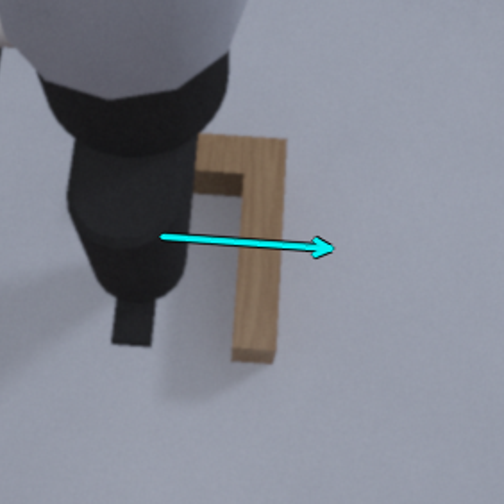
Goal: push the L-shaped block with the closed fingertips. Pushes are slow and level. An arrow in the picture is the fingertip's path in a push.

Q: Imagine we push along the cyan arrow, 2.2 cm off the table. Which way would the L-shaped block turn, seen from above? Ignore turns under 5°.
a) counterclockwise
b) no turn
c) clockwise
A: a
